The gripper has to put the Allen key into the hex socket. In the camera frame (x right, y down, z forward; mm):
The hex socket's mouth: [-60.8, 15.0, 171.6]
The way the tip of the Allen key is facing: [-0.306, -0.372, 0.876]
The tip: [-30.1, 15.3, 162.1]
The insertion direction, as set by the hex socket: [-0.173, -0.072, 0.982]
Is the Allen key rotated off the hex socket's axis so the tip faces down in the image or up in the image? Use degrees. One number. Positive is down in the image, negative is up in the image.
-18
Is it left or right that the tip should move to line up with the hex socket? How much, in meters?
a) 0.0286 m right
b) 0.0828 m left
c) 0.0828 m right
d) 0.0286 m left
d
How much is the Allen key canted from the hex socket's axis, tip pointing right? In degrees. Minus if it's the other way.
-8
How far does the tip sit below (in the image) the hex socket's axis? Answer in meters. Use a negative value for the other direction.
-0.0003
